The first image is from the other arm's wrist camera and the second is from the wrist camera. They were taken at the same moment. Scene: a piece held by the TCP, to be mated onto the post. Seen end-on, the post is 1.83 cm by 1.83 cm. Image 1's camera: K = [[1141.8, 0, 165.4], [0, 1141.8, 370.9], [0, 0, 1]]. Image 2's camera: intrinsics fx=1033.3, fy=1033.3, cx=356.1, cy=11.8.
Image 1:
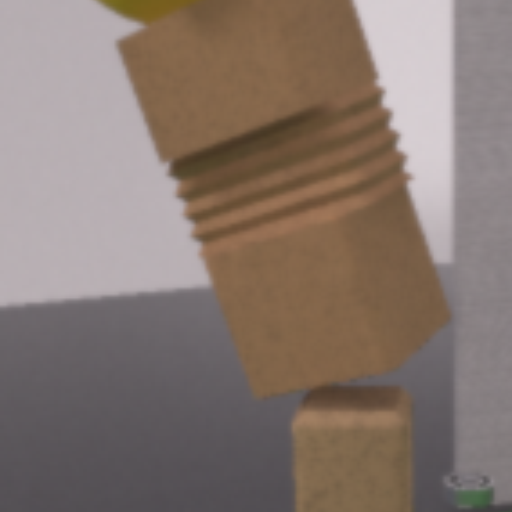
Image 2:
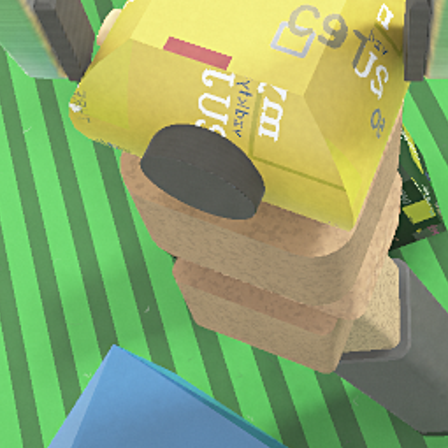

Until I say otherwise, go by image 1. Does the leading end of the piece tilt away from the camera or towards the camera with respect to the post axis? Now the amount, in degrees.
1° towards

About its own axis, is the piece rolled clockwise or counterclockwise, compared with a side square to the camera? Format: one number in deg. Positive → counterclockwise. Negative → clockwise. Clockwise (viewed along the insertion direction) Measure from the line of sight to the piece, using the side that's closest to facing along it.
-29

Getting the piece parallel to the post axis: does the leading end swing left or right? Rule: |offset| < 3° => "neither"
left

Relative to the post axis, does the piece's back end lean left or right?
left

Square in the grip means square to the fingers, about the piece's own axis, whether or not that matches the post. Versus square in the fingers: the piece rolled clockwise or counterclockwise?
clockwise

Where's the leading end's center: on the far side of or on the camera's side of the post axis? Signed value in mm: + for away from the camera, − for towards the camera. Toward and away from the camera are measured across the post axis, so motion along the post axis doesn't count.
6.0

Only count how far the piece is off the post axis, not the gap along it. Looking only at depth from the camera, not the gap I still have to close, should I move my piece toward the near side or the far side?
Toward the near side.

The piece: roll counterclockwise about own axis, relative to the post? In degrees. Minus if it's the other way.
-20

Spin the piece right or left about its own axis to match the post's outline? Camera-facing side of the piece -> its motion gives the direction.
right
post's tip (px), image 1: (353, 397)
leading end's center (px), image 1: (354, 358)
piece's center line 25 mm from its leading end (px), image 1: (304, 217)
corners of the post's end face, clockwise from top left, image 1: (314, 385), (400, 385), (396, 411), (304, 410)
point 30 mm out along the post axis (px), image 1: (348, 213)
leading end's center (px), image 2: (290, 277)
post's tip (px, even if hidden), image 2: (300, 254)
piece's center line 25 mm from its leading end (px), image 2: (281, 228)
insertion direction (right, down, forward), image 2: [0.30, 0.51, 0.81]
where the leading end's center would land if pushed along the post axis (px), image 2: (300, 285)
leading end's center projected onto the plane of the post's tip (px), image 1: (355, 387)
